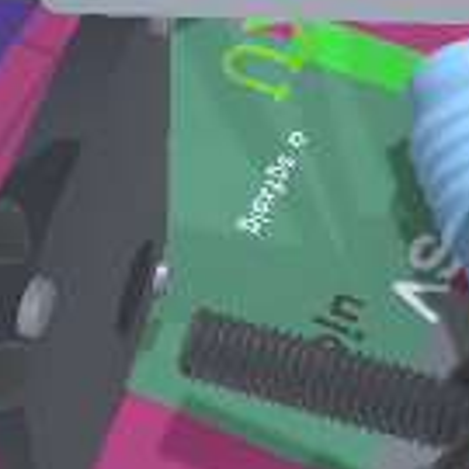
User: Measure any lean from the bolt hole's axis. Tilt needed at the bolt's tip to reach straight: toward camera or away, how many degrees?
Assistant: Toward, 9°
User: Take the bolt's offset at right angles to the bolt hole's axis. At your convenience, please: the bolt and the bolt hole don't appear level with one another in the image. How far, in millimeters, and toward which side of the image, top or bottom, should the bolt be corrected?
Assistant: Toward the top, 6 mm
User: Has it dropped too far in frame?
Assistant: Yes
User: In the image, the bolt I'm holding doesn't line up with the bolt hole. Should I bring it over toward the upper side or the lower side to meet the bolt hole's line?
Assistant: upper
